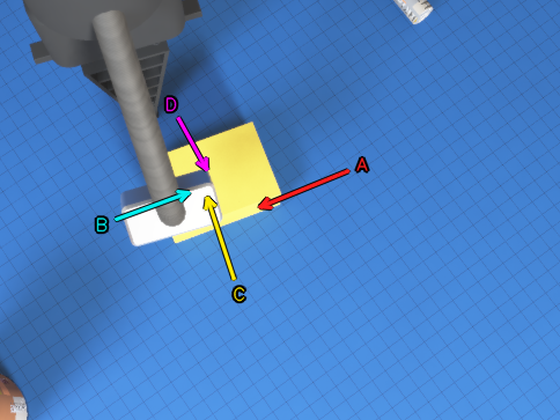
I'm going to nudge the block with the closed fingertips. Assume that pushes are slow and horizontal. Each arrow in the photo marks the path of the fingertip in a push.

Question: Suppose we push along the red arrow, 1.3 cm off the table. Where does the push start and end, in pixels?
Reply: From [347, 171] to [260, 206]

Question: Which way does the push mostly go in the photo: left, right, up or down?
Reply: left

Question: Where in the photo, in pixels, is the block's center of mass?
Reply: [213, 183]

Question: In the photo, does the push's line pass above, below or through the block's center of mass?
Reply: Below it

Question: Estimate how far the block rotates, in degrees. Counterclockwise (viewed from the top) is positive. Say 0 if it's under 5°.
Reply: -14
